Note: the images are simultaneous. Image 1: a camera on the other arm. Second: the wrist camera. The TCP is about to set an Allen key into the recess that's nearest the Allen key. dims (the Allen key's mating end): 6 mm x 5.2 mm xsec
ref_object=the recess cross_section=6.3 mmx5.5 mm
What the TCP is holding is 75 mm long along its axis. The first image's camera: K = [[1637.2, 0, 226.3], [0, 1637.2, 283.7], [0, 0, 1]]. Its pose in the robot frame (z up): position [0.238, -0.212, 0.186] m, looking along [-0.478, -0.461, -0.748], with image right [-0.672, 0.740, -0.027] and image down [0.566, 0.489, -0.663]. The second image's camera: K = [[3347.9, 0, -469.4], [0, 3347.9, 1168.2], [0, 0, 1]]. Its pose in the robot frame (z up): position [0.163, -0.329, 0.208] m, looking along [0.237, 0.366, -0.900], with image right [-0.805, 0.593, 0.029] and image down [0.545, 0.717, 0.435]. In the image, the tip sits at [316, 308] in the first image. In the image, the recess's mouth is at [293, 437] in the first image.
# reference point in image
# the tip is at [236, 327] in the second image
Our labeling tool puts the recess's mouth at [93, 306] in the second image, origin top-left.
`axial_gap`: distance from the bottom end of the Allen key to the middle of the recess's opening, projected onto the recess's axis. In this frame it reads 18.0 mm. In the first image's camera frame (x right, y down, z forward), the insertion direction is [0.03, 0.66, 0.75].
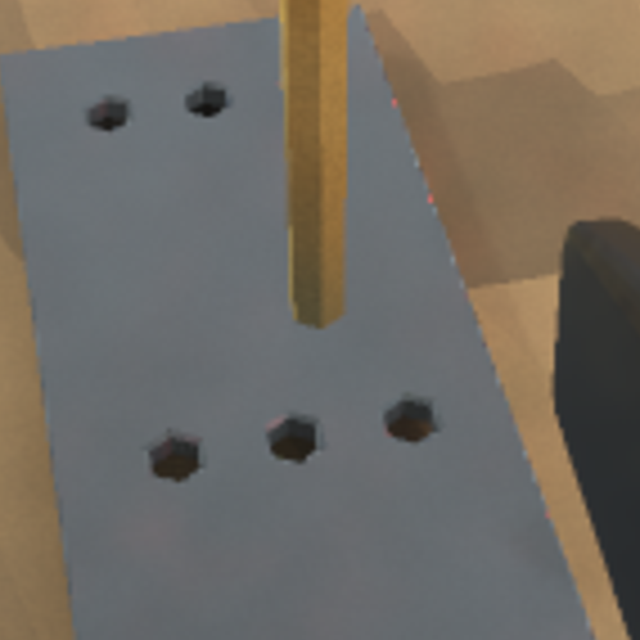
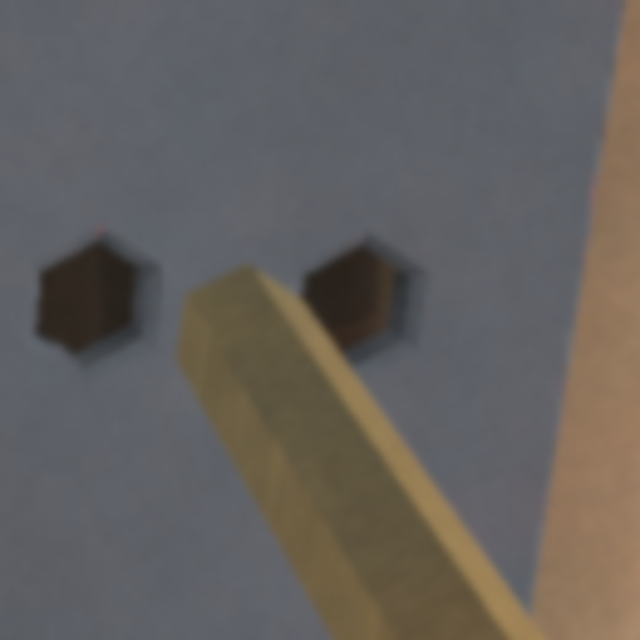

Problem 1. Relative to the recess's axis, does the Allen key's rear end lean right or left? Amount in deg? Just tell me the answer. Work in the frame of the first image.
Left, 1.1°
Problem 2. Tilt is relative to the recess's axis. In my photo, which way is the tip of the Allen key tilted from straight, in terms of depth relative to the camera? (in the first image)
Away from the camera
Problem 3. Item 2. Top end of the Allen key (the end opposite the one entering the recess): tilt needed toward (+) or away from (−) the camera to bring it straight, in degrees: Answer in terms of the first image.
-4.2°
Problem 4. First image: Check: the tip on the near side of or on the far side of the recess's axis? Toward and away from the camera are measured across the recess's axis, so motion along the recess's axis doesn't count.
Far side
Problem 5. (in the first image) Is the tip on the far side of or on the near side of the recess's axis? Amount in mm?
Far side, 3.3 mm
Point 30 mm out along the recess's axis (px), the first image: [295, 253]
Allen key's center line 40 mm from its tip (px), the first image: [314, 26]
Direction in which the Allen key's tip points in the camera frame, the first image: [0.05, 0.61, 0.79]
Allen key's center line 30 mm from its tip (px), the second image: [378, 550]
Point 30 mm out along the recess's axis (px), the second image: [222, 451]
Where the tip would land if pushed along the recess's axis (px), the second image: [157, 252]
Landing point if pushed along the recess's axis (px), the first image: [314, 413]
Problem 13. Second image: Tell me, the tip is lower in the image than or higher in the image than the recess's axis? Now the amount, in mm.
Higher, 2.7 mm
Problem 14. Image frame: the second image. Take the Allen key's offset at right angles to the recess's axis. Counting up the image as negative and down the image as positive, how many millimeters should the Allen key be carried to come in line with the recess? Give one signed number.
+2.7 mm
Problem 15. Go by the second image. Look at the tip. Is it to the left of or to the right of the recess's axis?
Right
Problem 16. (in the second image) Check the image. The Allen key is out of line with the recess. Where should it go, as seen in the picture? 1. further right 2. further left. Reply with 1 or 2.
2
